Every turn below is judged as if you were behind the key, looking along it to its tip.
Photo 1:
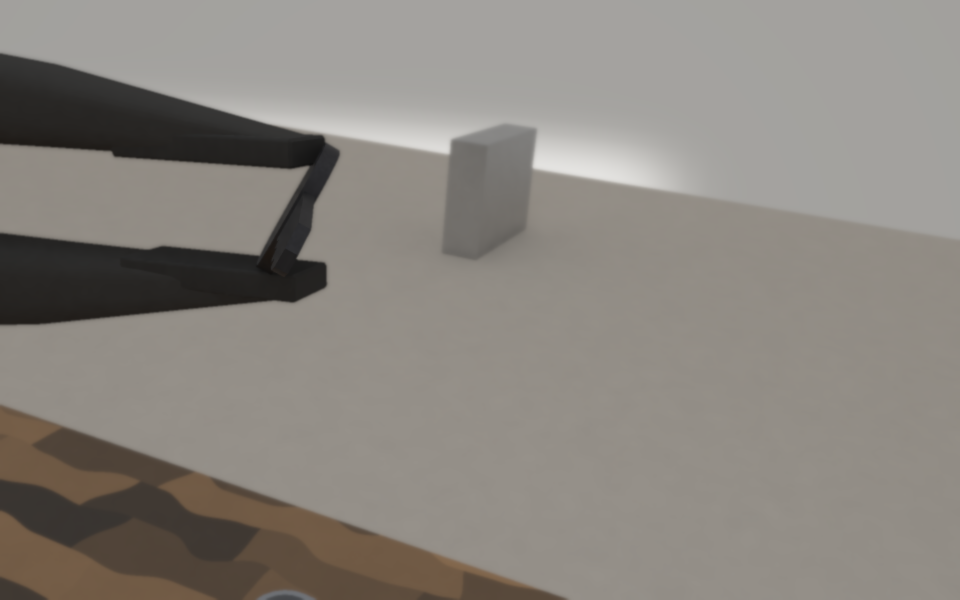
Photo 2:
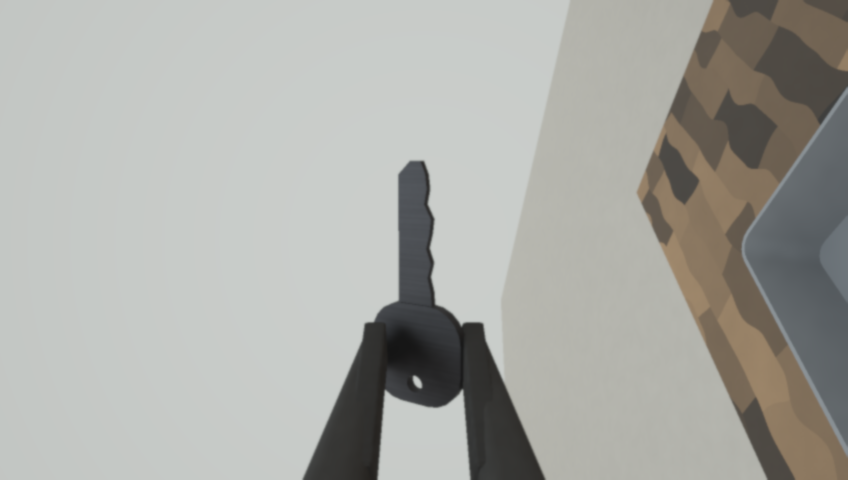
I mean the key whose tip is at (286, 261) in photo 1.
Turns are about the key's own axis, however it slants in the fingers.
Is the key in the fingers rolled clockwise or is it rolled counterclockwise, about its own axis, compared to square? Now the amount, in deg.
Counterclockwise, 30°
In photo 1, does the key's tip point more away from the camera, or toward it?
Toward
